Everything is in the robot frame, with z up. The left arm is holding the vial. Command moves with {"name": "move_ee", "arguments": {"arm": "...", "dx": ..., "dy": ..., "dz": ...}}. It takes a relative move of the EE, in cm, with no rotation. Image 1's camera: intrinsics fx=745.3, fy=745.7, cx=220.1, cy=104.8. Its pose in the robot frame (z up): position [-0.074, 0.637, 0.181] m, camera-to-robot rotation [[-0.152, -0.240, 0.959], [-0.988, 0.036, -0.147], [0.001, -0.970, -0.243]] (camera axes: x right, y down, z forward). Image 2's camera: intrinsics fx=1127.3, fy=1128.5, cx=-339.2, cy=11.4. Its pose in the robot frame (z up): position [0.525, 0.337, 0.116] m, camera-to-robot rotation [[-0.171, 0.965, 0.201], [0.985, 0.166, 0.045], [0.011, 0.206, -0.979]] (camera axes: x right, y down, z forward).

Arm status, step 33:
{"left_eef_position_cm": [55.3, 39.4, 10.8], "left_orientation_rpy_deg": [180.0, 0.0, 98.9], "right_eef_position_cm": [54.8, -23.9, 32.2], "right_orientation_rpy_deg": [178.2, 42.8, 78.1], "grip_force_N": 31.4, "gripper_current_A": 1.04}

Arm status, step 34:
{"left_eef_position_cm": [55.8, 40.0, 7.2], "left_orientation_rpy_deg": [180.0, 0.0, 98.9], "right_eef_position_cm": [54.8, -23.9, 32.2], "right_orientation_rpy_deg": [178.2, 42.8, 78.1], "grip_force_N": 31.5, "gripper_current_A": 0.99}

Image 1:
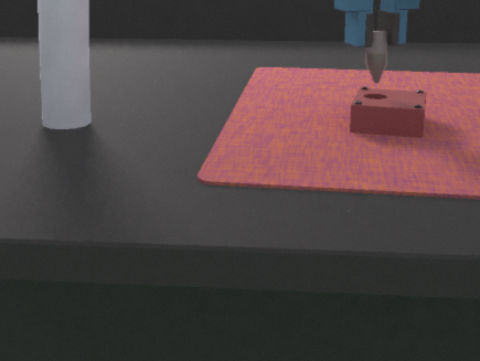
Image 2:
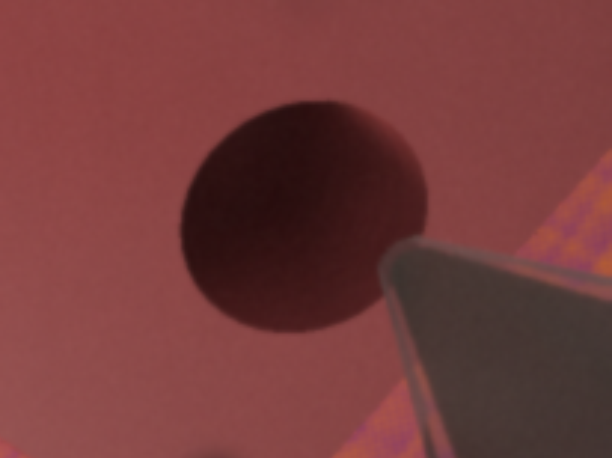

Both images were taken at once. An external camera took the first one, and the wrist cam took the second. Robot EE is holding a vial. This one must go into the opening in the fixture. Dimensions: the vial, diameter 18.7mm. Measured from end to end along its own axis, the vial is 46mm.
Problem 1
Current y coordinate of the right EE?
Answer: -23.9
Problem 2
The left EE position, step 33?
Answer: [55.3, 39.4, 10.8]
